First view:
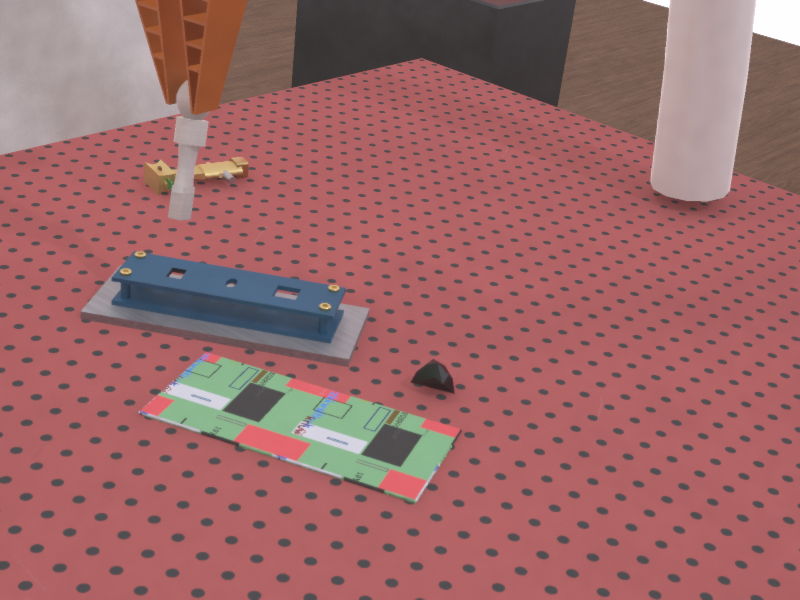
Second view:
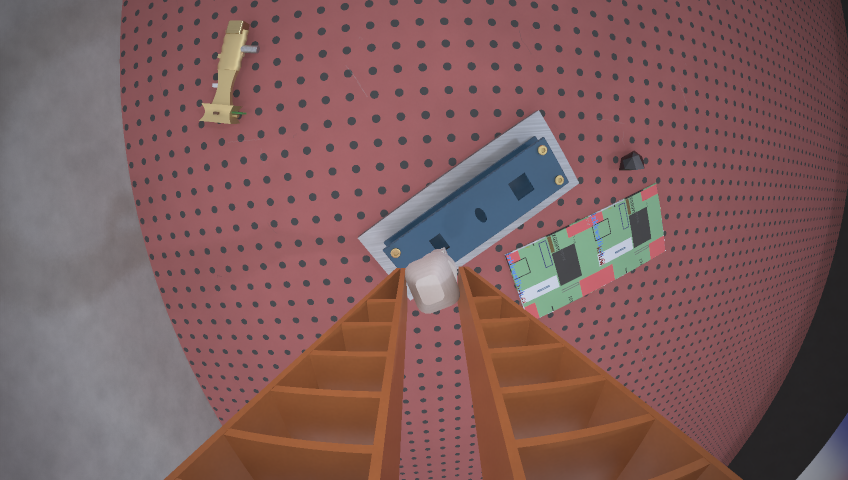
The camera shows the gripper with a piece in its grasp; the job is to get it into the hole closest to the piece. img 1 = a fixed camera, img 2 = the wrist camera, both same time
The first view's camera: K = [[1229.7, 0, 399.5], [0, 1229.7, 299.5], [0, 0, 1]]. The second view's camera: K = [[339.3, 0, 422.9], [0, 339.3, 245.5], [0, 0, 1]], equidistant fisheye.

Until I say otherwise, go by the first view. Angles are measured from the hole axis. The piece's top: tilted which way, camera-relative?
Away from the camera.
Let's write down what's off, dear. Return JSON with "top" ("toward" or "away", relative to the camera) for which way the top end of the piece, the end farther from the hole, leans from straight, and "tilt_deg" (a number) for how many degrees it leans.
{"top": "away", "tilt_deg": 16}
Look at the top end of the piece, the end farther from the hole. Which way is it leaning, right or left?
Right
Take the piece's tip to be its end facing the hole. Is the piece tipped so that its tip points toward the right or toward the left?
Its tip points toward the left.
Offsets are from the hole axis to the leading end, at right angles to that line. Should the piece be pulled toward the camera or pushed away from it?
pulled
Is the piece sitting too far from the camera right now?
Yes
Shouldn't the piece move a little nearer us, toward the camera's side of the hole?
Yes
